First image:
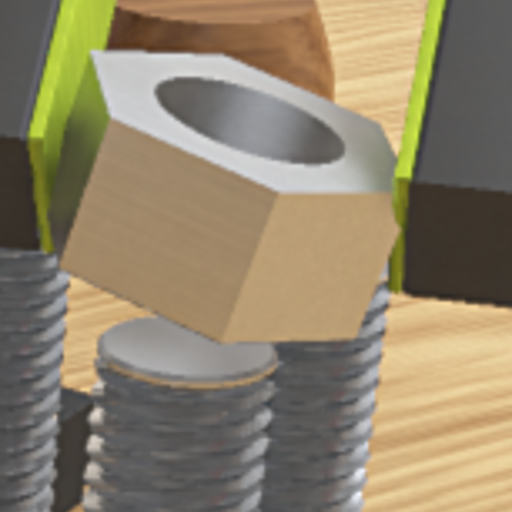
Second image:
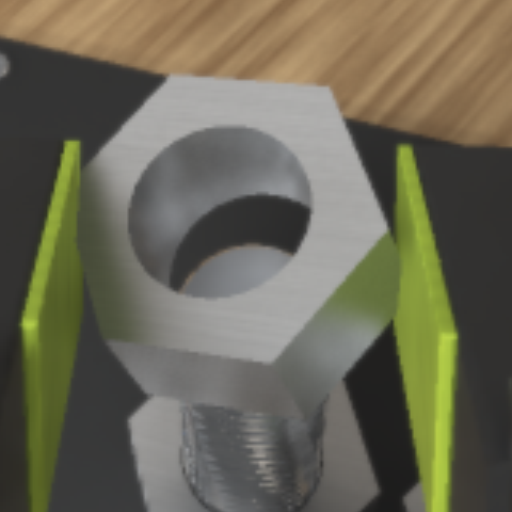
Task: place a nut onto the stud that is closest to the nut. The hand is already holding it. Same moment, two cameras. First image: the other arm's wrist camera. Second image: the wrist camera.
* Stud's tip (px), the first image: [187, 345]
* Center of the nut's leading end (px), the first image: [194, 268]
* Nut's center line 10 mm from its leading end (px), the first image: [234, 160]
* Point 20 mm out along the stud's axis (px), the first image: [210, 116]
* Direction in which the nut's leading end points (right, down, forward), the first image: [-0.25, 0.82, 0.52]
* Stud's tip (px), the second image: [255, 317]
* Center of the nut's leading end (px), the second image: [254, 274]
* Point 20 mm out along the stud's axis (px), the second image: [257, 227]
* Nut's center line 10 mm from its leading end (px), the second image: [228, 227]
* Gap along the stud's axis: 7 mm
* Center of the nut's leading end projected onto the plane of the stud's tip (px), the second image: [254, 305]
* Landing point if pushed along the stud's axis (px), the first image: [186, 350]
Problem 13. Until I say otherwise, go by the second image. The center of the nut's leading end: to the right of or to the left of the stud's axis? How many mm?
0 mm
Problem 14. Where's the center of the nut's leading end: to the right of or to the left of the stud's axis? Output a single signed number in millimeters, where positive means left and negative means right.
0
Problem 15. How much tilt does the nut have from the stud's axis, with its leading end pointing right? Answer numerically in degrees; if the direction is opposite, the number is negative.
14
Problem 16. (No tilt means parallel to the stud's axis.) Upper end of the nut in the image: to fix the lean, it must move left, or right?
right
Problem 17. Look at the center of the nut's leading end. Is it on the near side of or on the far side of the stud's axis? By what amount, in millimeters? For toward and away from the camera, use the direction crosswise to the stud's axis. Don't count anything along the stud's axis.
Far side, 1 mm
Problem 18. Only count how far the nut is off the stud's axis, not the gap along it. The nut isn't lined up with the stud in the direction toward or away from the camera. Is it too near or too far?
Too far
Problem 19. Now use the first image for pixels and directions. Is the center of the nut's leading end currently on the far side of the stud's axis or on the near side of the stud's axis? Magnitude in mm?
Near side, 1 mm
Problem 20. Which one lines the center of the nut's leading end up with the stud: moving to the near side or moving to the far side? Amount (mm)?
Far side, 1 mm
